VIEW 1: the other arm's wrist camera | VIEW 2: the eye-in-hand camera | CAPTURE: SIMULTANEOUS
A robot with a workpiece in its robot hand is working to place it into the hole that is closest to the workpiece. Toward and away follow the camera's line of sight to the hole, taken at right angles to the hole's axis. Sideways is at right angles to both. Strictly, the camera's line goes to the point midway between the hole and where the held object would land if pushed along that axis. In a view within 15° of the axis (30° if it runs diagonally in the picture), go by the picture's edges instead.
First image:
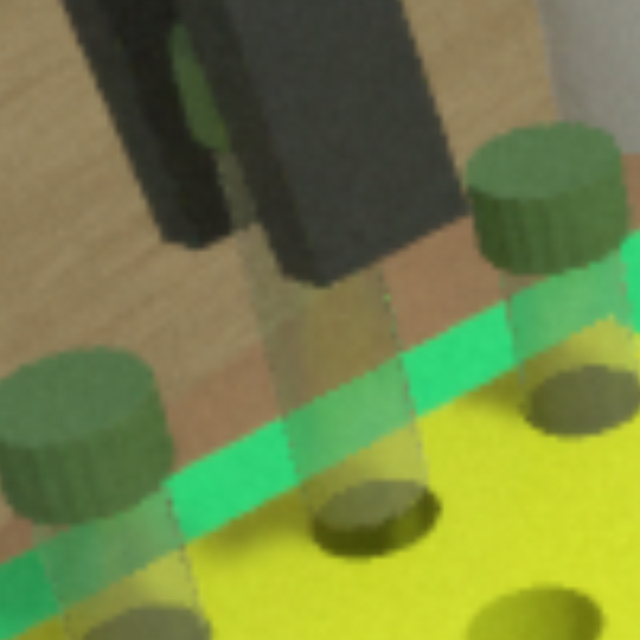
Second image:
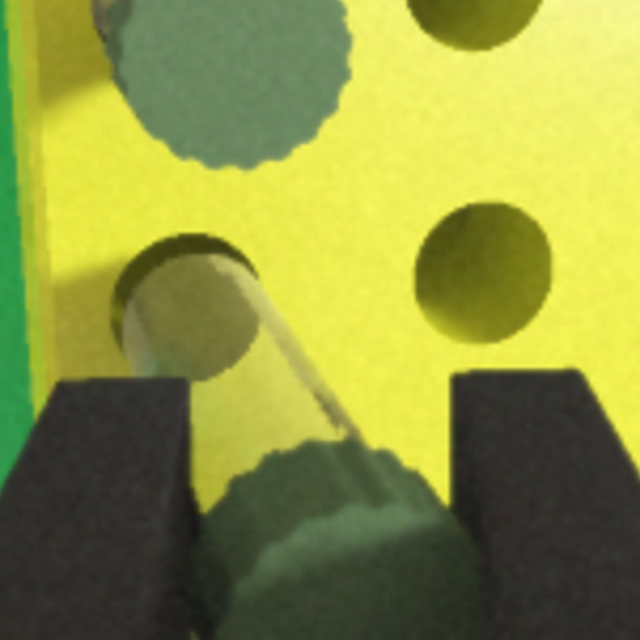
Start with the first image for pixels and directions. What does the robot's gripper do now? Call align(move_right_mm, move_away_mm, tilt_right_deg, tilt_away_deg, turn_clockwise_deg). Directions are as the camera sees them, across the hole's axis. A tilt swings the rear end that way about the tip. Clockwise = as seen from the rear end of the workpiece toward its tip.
align(0.2, 0.3, 0, 0, 0)
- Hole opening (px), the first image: (375, 518)
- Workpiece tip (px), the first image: (367, 495)
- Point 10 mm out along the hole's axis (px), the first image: (356, 440)
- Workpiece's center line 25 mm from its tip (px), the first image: (319, 293)
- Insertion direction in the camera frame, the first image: [0.10, 0.84, 0.54]
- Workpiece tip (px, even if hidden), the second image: (195, 323)
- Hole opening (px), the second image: (187, 308)
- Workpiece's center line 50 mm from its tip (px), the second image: (340, 605)
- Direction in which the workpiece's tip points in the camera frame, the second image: [-0.24, -0.12, 0.96]
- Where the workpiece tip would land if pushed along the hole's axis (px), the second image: (189, 311)
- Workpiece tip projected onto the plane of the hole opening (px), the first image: (373, 520)
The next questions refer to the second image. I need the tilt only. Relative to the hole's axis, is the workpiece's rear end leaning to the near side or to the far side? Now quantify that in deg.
0.0°
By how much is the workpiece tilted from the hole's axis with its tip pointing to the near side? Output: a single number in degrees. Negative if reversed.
0.0
